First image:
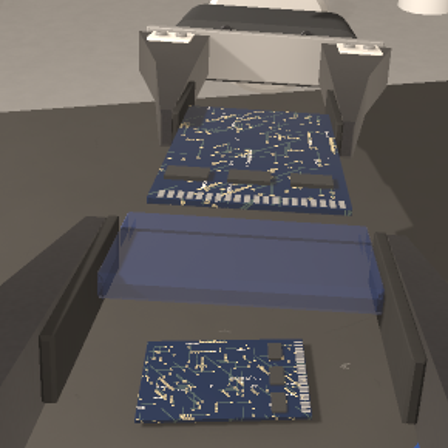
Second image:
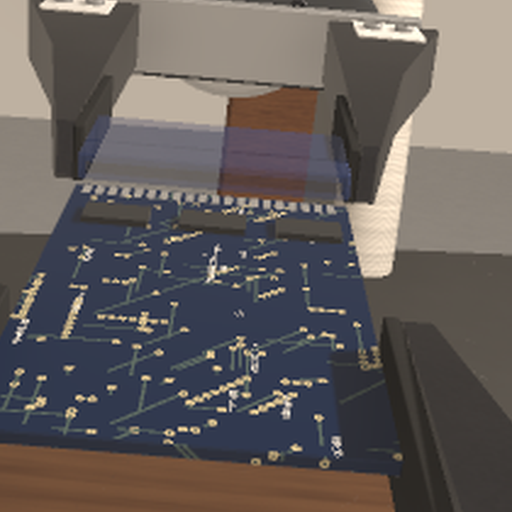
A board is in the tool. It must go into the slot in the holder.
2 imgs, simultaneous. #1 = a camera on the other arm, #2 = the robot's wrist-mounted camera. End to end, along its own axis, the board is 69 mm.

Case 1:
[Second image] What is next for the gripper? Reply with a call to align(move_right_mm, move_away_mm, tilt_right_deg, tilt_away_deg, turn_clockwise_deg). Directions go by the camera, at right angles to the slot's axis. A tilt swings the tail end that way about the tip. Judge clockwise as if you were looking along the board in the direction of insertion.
align(0.0, 0.0, 0, 0, 0)
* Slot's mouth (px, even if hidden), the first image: [247, 229]
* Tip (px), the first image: [249, 206]
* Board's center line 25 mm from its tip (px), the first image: [254, 163]
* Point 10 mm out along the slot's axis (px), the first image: [249, 207]
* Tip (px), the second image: [211, 199]
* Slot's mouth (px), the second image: [214, 177]
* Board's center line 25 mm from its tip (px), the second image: [203, 263]
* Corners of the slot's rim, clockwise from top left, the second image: [85, 161], [343, 183], [341, 194], [85, 172]
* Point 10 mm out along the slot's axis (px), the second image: [211, 198]
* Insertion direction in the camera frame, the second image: [0.01, -0.32, 0.95]
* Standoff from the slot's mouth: 10.3 mm
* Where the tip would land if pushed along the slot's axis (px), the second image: [214, 177]
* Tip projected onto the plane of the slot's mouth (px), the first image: [247, 229]
